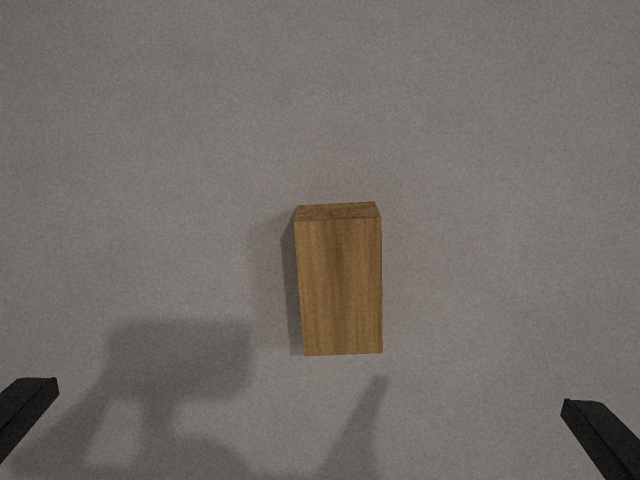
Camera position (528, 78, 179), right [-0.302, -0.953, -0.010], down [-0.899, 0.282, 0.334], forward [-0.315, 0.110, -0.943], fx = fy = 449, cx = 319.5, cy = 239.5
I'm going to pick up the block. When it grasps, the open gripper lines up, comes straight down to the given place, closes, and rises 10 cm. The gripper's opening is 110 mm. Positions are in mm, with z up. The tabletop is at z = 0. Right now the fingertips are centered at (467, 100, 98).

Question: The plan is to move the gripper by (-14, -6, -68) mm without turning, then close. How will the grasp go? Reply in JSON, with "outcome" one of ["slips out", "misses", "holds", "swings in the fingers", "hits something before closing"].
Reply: {"outcome": "misses"}
